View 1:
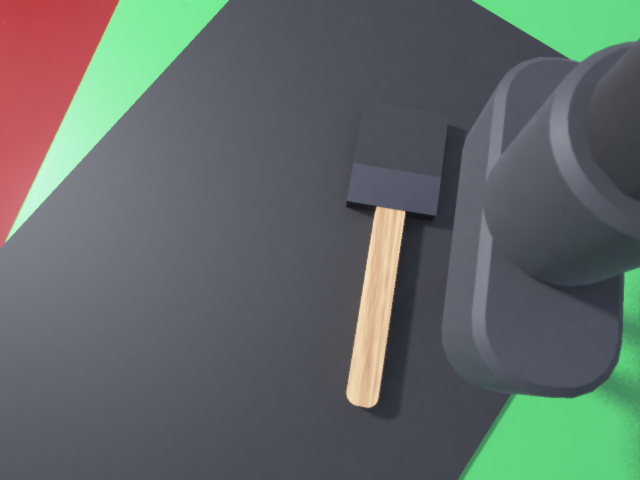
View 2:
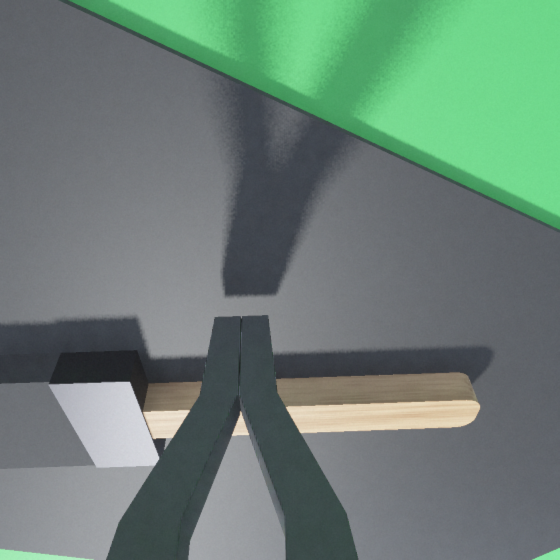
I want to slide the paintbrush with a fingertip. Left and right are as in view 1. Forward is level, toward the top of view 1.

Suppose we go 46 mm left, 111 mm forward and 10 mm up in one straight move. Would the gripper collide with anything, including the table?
Yes
